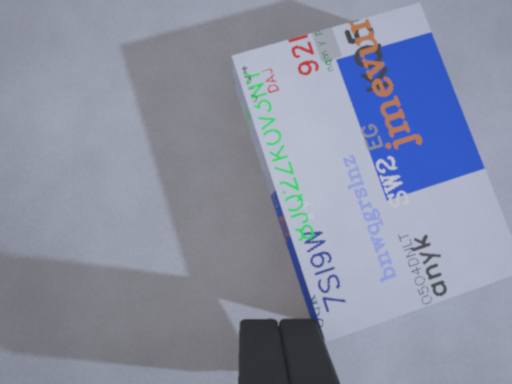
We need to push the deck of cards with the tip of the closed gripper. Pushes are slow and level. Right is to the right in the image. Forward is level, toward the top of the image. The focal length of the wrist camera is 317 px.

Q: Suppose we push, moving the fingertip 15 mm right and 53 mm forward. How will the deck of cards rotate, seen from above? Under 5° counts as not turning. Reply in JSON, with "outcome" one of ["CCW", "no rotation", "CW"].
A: {"outcome": "no rotation"}

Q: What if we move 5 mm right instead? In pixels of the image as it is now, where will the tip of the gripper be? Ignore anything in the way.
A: (293, 356)

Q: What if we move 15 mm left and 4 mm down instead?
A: (225, 351)
